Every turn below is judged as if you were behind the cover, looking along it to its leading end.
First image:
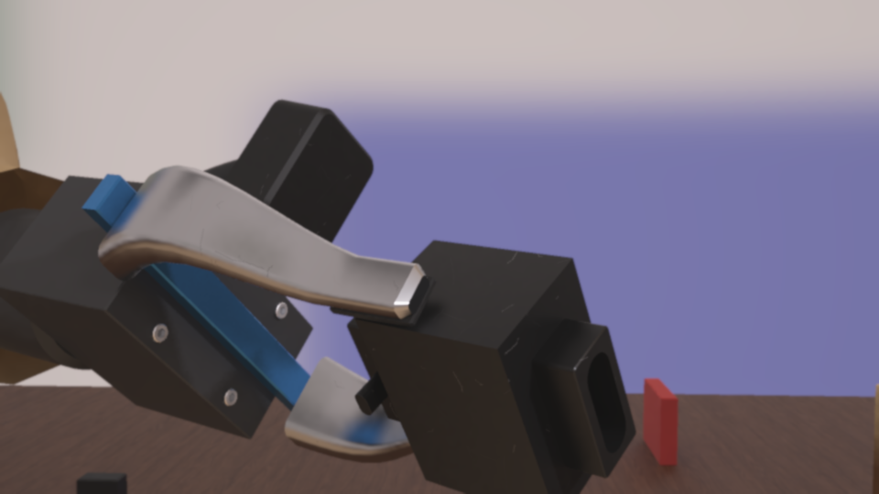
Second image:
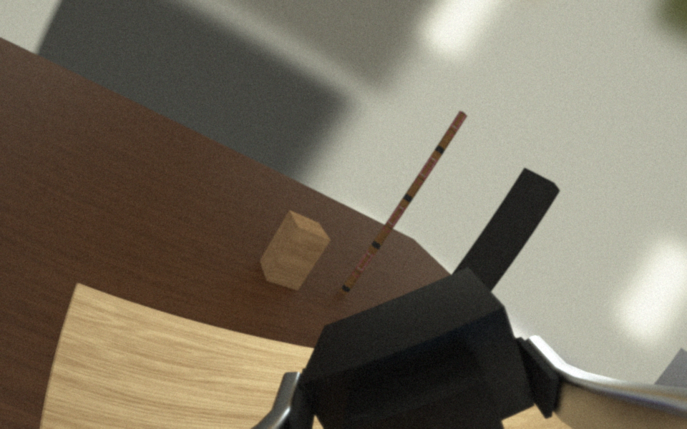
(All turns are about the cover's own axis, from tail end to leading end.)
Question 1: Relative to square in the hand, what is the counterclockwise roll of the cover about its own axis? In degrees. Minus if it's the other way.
+17
